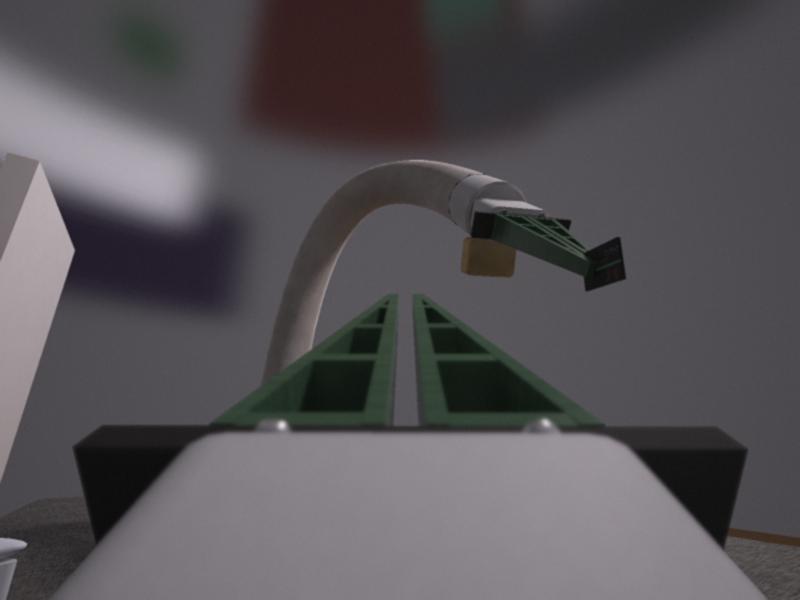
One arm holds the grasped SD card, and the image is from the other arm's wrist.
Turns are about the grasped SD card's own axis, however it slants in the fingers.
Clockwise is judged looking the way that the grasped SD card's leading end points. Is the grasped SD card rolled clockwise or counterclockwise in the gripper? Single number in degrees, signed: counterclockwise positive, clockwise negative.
-2.6
